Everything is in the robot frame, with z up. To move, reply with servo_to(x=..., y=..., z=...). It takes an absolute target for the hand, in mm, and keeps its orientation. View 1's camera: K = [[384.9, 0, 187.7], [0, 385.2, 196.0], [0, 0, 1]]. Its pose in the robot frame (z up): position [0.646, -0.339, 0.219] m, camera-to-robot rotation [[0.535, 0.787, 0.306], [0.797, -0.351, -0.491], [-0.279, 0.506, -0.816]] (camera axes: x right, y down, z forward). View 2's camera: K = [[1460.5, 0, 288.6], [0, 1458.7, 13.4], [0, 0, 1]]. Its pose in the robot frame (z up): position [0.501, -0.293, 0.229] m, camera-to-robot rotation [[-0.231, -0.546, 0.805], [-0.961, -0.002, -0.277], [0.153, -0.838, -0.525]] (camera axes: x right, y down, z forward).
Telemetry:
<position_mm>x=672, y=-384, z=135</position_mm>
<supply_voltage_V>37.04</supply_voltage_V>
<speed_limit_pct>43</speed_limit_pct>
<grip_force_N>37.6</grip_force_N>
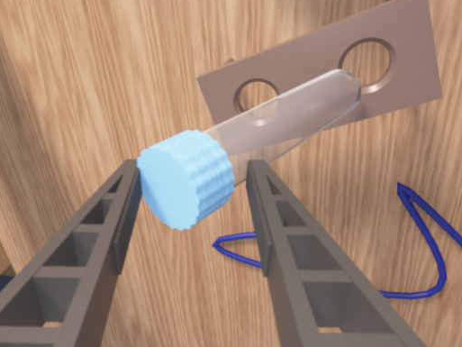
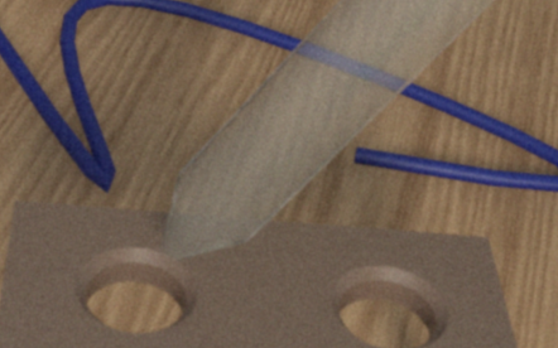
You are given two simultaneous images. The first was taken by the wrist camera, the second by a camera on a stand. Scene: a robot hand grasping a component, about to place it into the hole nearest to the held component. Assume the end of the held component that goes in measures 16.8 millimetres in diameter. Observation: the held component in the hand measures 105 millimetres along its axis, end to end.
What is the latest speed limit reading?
43%

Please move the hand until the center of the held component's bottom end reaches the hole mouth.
servo_to(x=670, y=-378, z=128)

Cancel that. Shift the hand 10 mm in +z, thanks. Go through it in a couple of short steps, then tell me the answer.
Now at x=672, y=-384, z=135
Move by x=0, y=0, z=10
x: 672 + 0 = 672
y: -384 + 0 = -384
z: 135 + 10 = 145
Answer: servo_to(x=672, y=-384, z=145)
